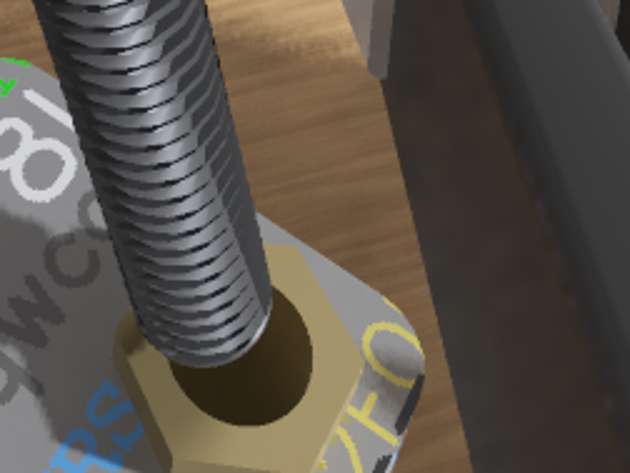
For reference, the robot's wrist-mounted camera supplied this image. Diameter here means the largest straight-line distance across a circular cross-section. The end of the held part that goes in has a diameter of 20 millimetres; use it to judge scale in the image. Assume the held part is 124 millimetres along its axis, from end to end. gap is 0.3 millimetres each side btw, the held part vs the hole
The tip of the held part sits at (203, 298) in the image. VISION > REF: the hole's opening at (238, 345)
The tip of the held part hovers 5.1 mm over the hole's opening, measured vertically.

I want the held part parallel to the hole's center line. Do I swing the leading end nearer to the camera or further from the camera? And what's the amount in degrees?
0 degrees

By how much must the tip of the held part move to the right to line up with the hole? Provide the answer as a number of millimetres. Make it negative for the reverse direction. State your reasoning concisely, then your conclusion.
Leading end at (203, 298), hole at (238, 345)
Gap along the axis ≈ 5.1 mm
Pushed straight in, it lands at (200, 316)
Its miss has a component of 43.3 px to the left
Scale that way ≈ 7.36 px/mm
Offset = 43.3 / 7.36 = 5.9 mm
Answer: +5.9

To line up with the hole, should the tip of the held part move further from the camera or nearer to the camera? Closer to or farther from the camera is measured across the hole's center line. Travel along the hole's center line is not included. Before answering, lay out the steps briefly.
Leading end at (203, 298), hole at (238, 345)
Gap along the axis ≈ 5.1 mm
Pushed straight in, it lands at (200, 316)
Its miss has a component of 16.7 px further from the camera
Scale that way ≈ 7.22 px/mm
Offset = 16.7 / 7.22 = 2.3 mm
Answer: nearer

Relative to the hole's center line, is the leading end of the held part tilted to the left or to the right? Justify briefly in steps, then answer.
Leading end at (203, 298)
50 mm back along its center line: (139, 69)
If it were straight, that would be at (236, 89)
The difference has a component of 100.6 px to the left
At about 8.51 px/mm, that's 100.6 / 8.51 = 11.8 mm
Its rear end leans asin(11.8 / 50) = 14° that way, so its leading end points to the right
Answer: right

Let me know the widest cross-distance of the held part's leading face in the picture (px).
129 px

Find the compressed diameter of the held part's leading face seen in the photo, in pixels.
127 px

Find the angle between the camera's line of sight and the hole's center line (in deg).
25 degrees
